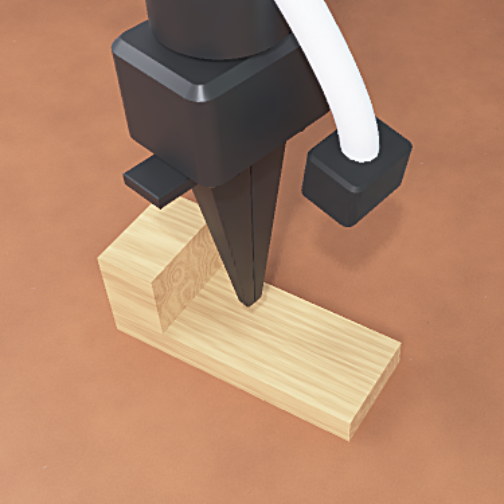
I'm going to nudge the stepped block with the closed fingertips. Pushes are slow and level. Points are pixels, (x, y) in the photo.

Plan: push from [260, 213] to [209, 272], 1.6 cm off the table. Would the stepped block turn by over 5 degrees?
Yes
